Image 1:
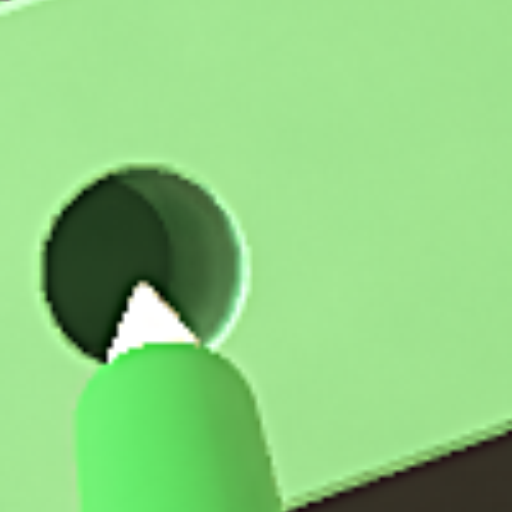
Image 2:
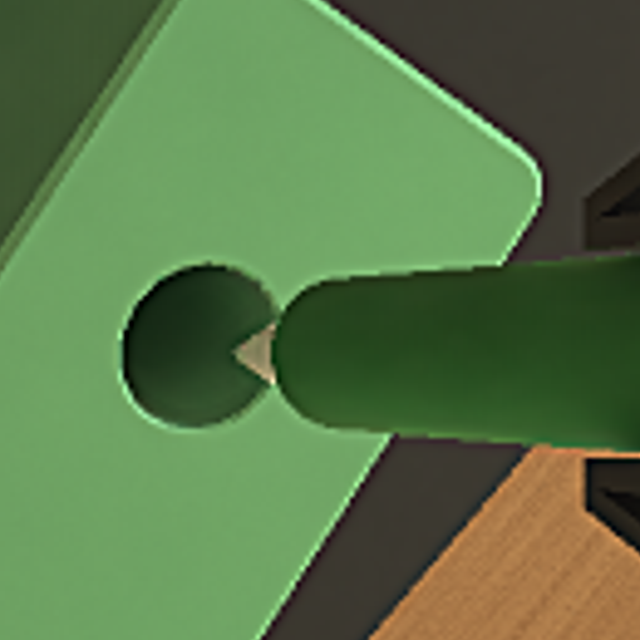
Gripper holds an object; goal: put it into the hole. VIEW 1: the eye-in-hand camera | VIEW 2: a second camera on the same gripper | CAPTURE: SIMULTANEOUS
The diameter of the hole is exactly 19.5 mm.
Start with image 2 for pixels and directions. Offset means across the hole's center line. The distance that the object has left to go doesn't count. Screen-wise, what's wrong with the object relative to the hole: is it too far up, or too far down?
It's too far up on the screen.
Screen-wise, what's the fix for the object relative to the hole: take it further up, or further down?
Take it further down on the screen.
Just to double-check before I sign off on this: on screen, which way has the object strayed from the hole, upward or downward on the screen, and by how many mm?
Upward, 2.3 mm
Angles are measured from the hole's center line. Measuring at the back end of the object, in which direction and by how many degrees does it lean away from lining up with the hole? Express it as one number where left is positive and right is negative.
+5°
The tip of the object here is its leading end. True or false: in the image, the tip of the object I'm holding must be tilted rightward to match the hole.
False
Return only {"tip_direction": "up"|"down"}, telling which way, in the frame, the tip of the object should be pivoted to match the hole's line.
{"tip_direction": "up"}
